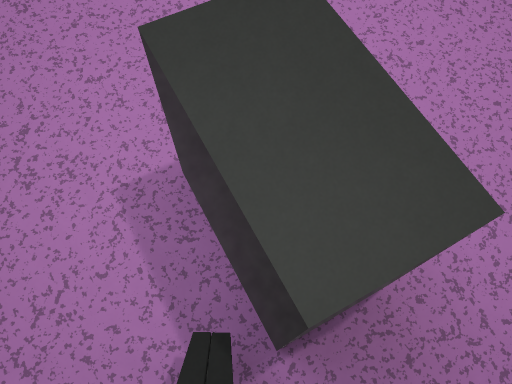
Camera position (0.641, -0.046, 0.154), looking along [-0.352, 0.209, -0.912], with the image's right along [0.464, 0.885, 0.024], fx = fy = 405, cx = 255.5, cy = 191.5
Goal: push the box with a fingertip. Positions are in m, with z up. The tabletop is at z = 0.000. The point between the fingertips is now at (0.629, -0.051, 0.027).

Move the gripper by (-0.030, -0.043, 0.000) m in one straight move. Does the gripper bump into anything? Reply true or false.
false
